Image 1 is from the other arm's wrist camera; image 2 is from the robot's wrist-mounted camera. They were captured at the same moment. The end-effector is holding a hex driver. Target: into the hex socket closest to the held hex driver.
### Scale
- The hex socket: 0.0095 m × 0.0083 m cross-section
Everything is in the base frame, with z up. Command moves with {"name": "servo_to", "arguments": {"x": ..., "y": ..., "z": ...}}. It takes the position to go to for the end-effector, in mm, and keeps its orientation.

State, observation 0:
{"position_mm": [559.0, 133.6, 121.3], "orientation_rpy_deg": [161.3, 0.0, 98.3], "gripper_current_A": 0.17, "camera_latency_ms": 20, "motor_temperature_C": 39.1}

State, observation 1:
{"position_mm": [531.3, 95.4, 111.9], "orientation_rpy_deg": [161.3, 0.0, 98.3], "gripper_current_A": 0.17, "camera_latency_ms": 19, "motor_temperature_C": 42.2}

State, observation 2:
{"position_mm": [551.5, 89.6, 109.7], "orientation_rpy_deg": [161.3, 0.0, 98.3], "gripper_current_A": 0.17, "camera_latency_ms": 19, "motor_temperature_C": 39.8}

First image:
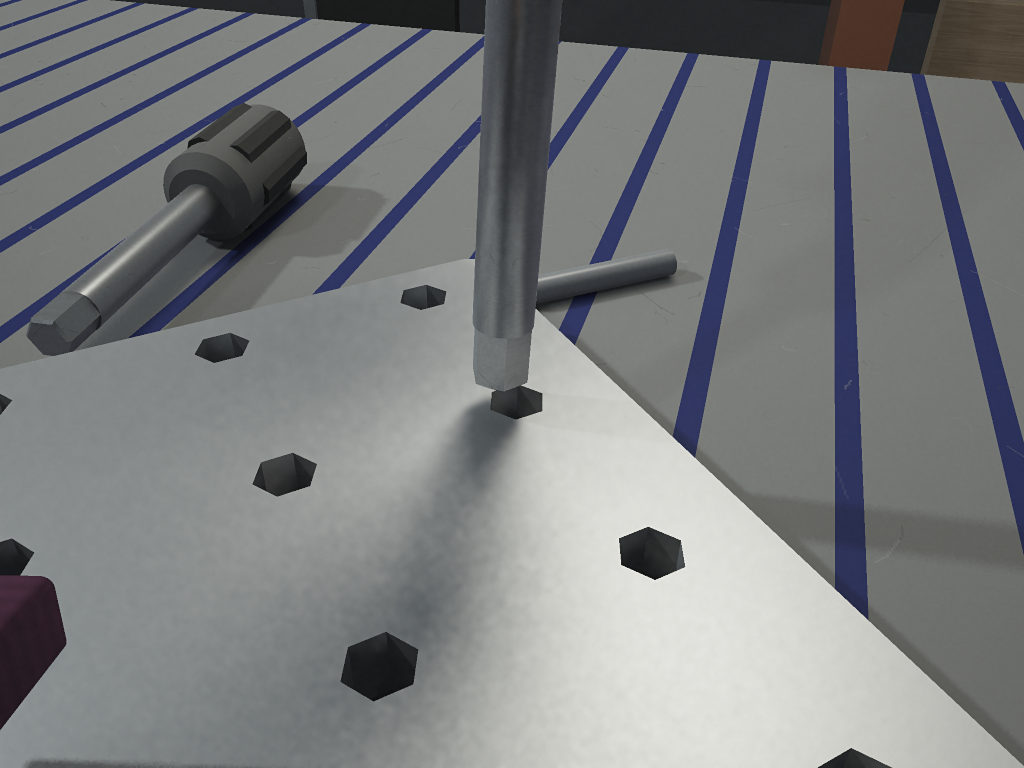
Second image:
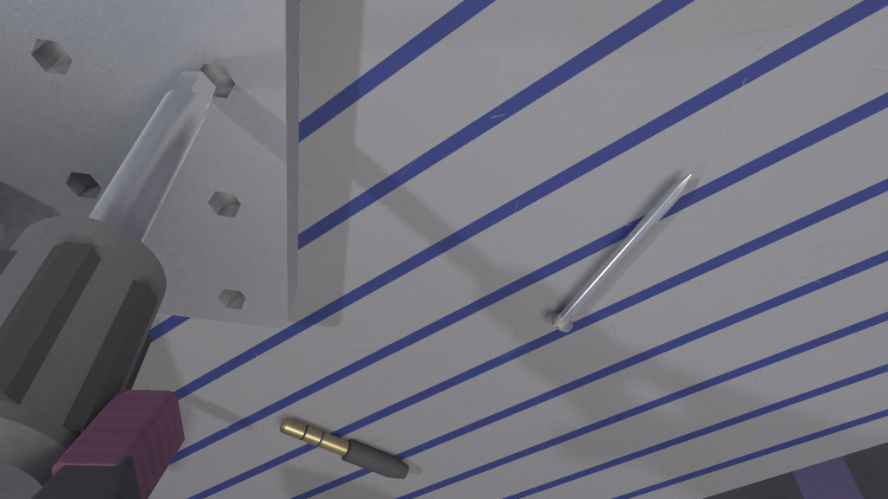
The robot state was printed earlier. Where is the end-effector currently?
[551.5, 89.6, 109.7]
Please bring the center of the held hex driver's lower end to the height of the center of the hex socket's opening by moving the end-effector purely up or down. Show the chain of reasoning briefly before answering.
Now at [551.5, 89.6, 109.7]
Move by [0.0, 0.0, -5.1]
x: 551.5 + 0.0 = 551.5
y: 89.6 + 0.0 = 89.6
z: 109.7 - 5.1 = 104.6
Answer: {"name": "servo_to", "arguments": {"x": 551.5, "y": 89.6, "z": 104.6}}
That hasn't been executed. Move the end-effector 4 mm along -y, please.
{"name": "servo_to", "arguments": {"x": 551.5, "y": 85.6, "z": 109.7}}
